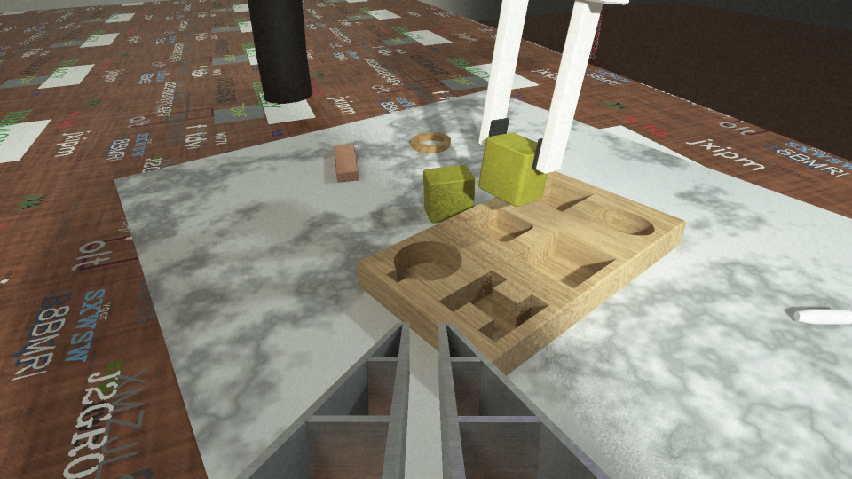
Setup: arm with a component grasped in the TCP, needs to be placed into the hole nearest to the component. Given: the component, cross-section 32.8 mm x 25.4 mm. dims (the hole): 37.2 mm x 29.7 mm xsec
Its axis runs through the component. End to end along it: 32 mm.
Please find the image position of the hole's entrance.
(498, 223)
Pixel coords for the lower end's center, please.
(509, 193)
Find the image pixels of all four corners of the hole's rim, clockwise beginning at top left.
(461, 220), (493, 205), (536, 226), (504, 243)
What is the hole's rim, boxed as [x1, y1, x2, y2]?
[461, 205, 536, 243]
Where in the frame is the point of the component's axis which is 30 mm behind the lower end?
(519, 145)
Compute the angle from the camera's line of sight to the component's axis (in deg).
67°
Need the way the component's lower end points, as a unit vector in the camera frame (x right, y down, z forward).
[-0.11, 0.86, 0.49]
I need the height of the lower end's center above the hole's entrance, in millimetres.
23.7 mm
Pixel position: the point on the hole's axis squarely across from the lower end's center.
(500, 190)
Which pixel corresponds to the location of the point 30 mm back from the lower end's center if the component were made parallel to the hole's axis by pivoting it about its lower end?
(512, 146)
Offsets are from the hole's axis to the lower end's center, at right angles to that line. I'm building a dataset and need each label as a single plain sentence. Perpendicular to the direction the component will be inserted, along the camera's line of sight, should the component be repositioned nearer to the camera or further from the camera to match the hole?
It should be repositioned further from the camera.
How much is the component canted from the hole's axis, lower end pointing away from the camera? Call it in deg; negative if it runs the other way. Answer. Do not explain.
-5
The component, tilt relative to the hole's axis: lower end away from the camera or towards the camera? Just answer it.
towards
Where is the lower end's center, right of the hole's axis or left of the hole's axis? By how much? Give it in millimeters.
right, 5.4 mm
